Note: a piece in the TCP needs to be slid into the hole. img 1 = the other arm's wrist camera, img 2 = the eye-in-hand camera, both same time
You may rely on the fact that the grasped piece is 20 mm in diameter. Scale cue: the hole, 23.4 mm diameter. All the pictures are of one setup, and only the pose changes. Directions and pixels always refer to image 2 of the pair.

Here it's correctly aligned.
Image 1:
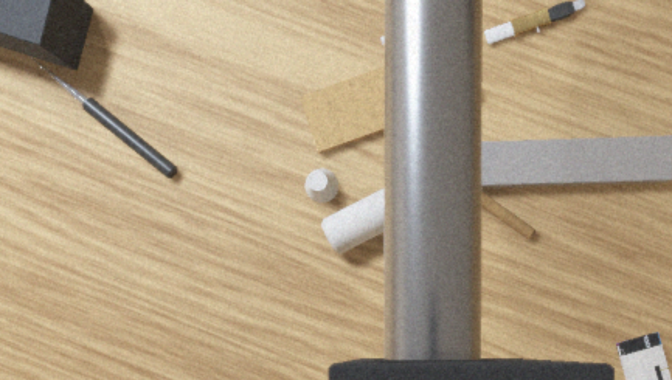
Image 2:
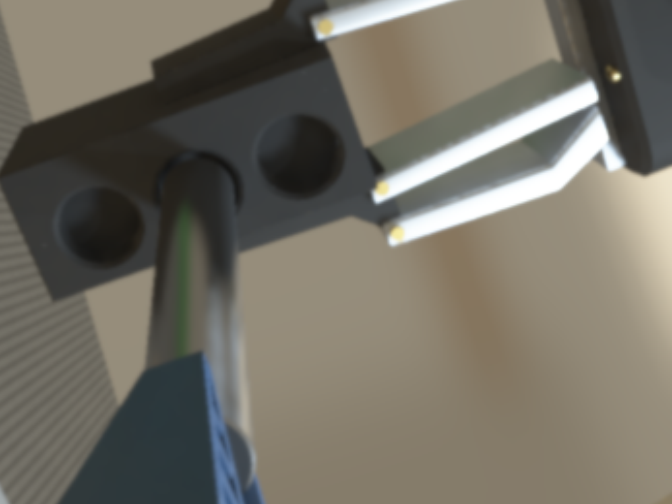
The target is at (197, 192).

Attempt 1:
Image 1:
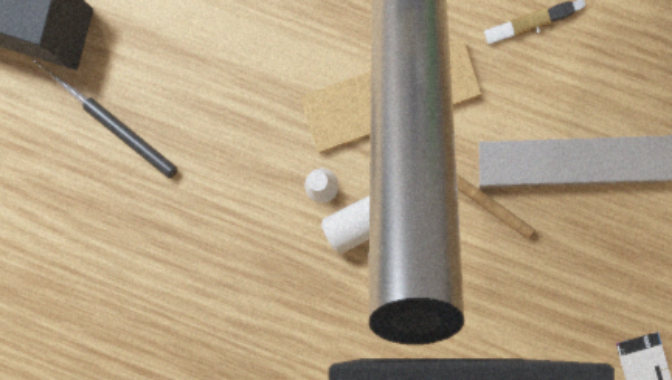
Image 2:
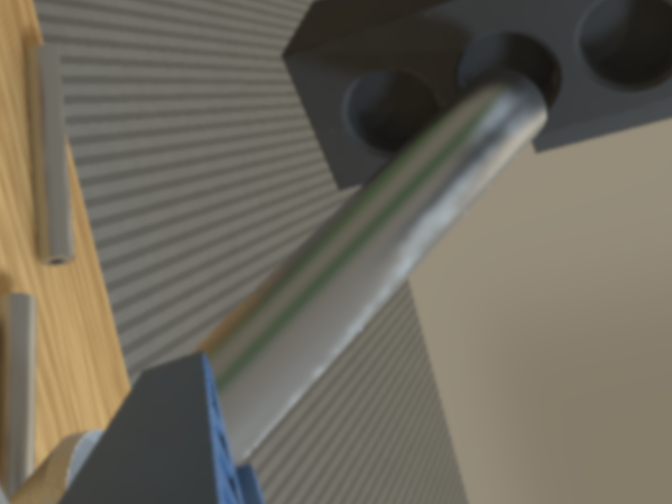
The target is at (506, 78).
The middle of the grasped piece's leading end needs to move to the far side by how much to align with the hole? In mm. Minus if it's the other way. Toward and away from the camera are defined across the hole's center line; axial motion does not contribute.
-3.5
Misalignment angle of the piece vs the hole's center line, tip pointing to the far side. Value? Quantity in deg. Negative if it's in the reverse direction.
-11
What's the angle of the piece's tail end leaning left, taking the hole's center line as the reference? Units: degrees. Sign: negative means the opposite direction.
25
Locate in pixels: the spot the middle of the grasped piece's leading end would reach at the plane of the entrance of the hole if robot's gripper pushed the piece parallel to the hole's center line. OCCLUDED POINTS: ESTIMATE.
(507, 92)
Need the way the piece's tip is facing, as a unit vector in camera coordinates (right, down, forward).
[0.63, -0.49, 0.60]

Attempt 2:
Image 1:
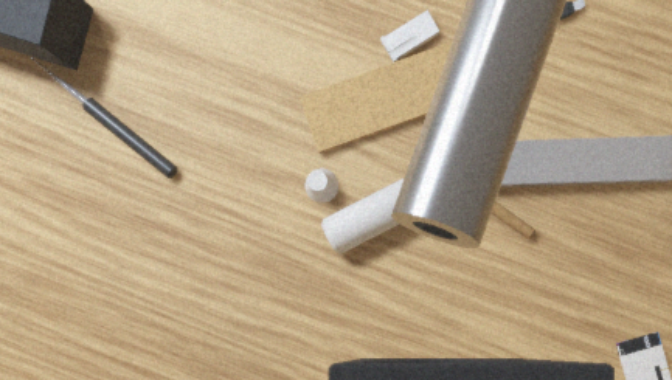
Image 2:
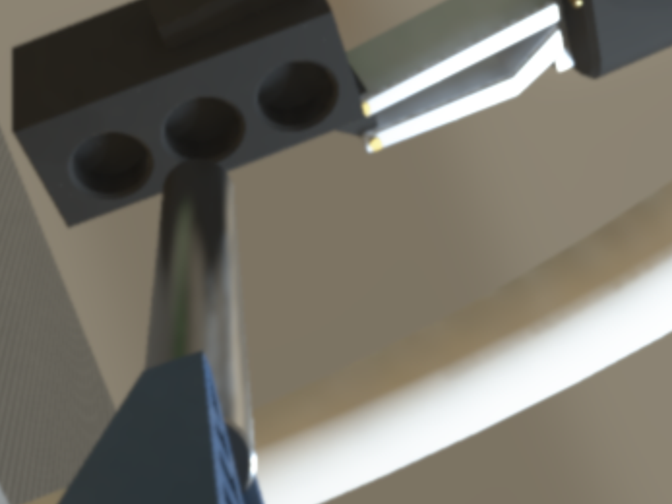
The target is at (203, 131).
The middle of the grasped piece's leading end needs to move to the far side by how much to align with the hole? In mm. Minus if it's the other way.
-0.1
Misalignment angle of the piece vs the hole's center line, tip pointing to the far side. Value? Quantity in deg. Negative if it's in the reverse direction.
19
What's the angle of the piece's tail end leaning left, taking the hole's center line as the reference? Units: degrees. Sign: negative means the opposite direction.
4
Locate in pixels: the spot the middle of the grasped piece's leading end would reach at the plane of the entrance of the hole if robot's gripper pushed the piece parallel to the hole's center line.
(185, 136)
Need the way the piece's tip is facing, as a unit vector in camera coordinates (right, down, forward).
[0.00, -0.29, 0.96]

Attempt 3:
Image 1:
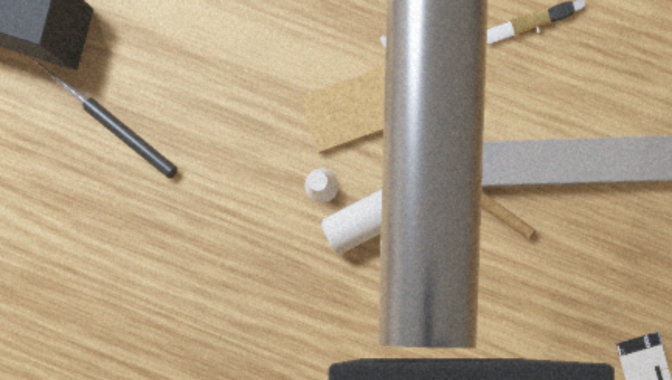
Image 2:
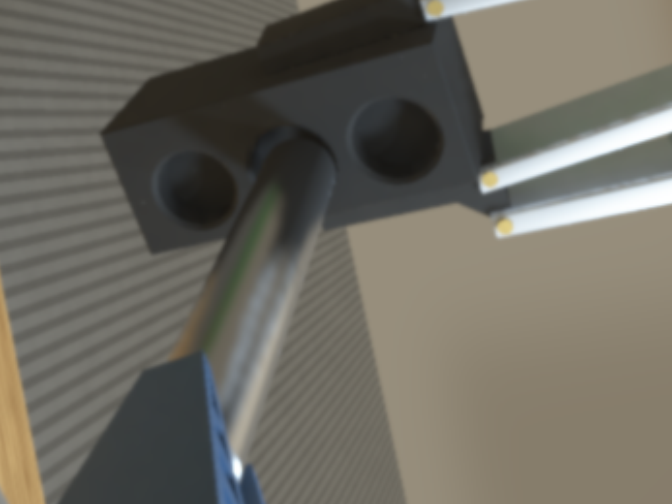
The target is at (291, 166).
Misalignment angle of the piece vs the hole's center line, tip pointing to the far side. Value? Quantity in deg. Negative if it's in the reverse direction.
3
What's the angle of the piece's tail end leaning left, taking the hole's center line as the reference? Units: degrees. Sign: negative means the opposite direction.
-1
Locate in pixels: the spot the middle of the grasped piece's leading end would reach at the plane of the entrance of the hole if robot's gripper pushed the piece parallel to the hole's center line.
(301, 168)
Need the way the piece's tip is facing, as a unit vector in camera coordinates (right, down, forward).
[0.24, -0.34, 0.91]

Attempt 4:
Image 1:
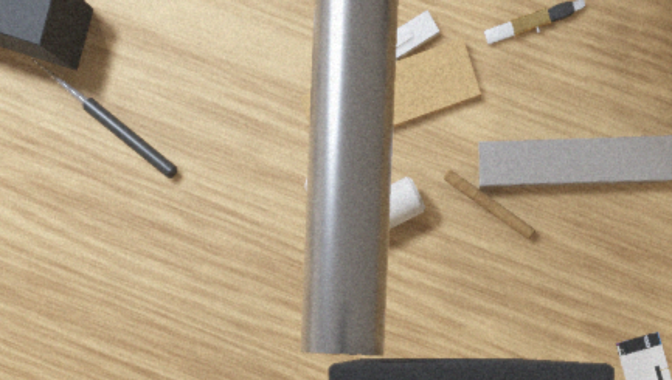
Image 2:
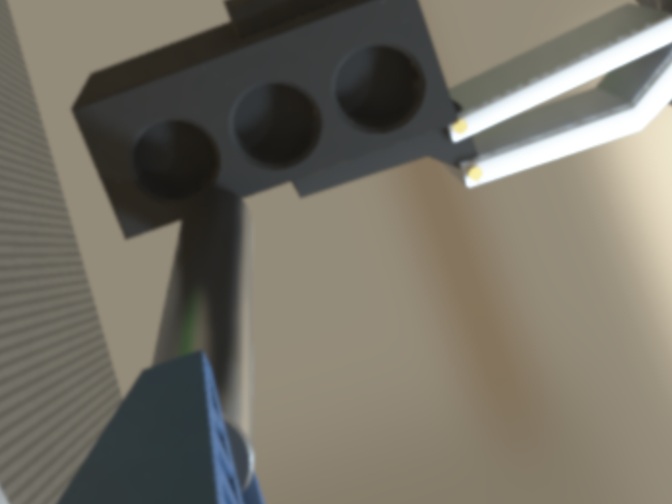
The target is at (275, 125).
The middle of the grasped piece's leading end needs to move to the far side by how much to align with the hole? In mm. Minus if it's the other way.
-26.5
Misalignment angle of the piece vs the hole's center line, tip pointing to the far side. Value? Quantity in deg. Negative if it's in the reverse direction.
2
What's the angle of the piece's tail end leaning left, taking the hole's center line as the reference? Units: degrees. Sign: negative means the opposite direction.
1
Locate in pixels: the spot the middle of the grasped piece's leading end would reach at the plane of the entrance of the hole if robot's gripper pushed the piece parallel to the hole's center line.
(216, 221)
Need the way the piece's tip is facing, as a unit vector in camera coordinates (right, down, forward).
[0.04, -0.22, 0.98]
